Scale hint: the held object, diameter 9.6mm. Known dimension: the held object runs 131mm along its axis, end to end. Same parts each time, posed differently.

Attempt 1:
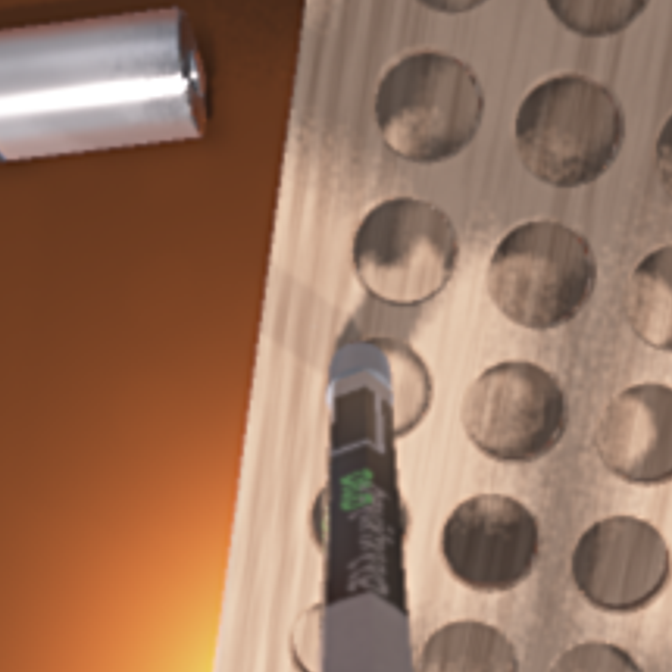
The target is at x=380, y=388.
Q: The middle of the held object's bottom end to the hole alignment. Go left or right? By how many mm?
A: right, 3 mm
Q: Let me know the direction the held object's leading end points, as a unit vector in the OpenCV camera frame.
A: [-0.03, -0.47, 0.88]

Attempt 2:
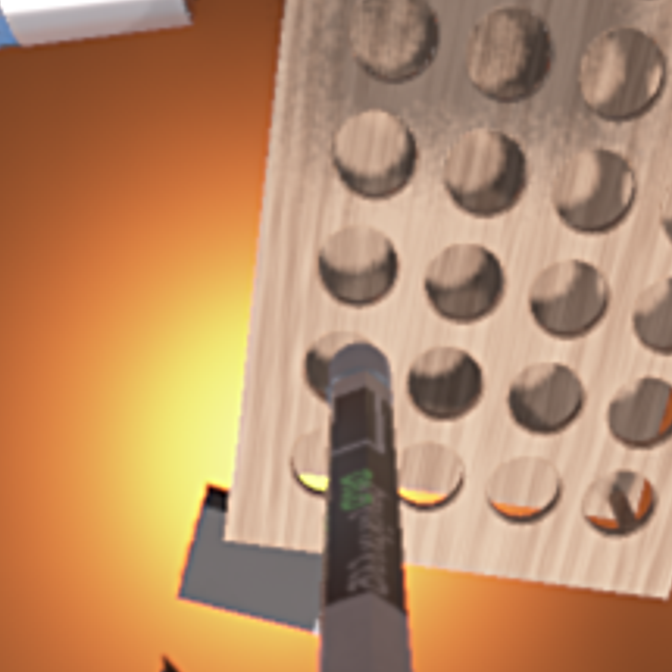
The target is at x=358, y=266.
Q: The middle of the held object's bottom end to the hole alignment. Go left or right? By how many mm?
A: 0 mm
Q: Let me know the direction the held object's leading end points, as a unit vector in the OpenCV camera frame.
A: [-0.03, -0.47, 0.88]

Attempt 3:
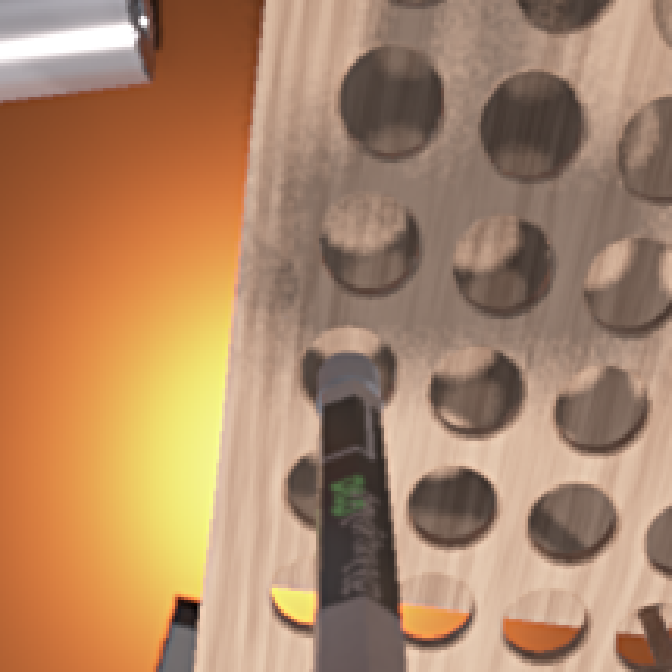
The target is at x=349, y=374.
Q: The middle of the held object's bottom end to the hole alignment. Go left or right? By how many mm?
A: 0 mm
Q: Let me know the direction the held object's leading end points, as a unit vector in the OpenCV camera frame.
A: [-0.04, -0.46, 0.89]

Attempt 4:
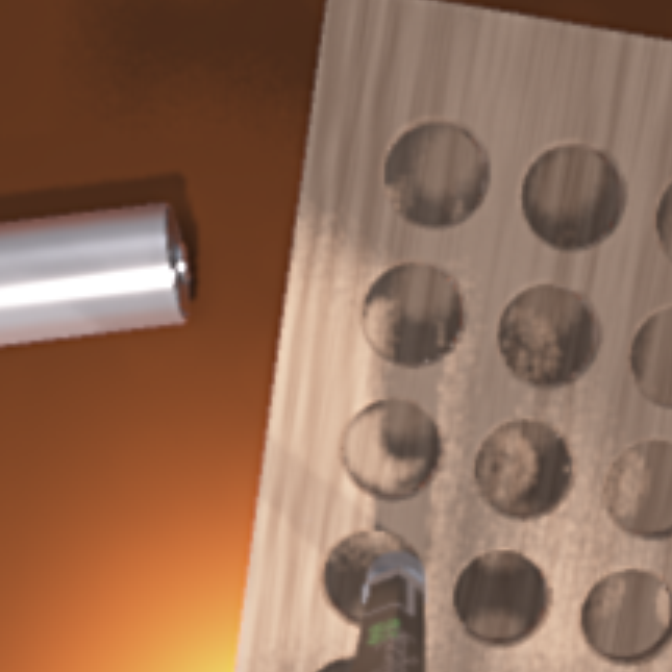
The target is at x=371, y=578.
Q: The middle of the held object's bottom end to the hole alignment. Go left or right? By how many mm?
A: left, 4 mm
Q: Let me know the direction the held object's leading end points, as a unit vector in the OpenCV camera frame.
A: [0.02, -0.18, 0.98]

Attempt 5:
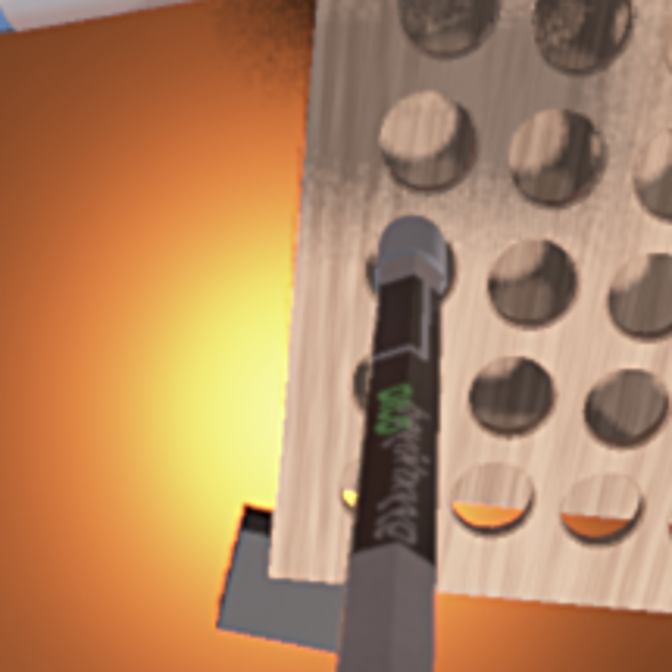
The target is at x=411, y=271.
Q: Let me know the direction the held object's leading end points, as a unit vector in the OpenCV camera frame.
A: [0.04, -0.62, 0.78]

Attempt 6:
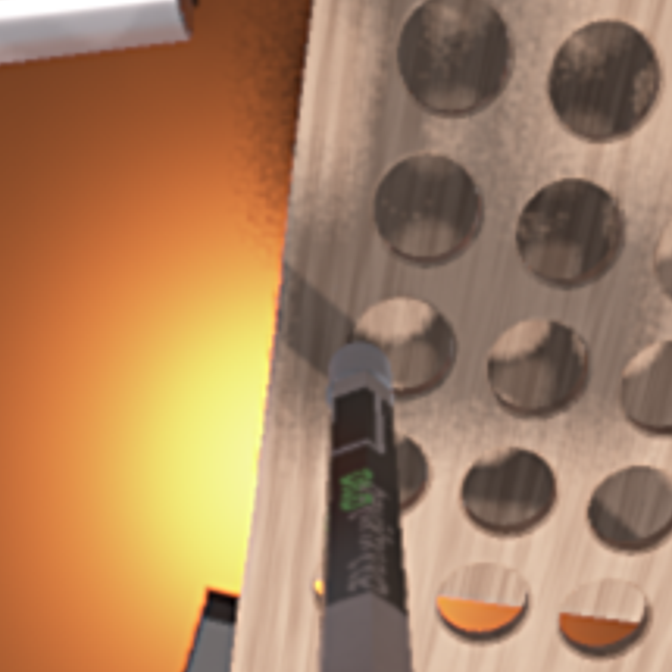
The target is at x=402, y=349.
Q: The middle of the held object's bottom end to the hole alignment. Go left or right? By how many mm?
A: right, 7 mm
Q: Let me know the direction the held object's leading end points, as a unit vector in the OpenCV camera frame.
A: [-0.03, -0.47, 0.88]

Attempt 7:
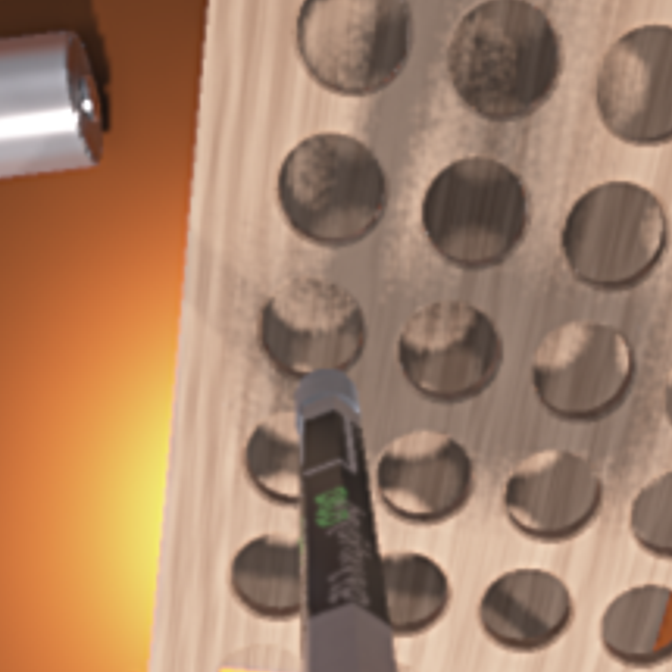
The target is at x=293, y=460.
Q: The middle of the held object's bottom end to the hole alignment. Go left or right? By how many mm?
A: left, 4 mm
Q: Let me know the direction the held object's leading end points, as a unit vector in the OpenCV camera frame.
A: [-0.07, -0.44, 0.90]

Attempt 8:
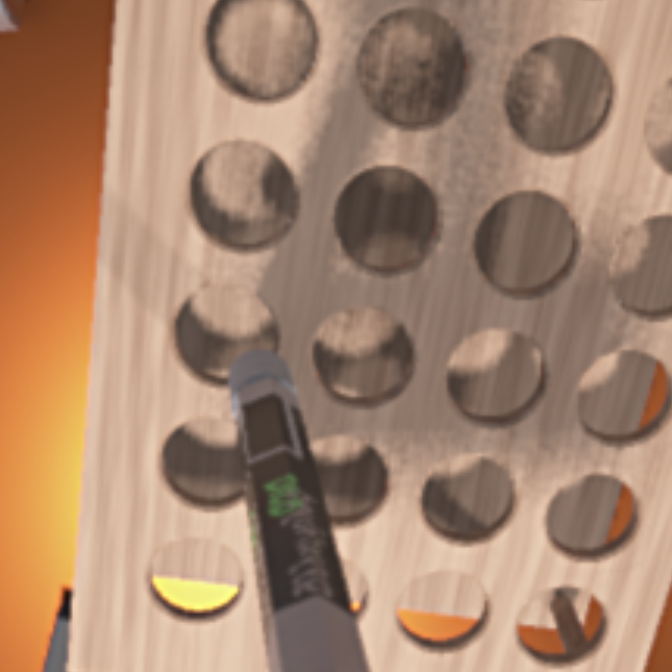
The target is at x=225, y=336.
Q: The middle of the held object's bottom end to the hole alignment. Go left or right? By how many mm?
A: left, 6 mm
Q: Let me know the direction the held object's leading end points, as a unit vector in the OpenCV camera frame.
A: [-0.16, -0.46, 0.87]
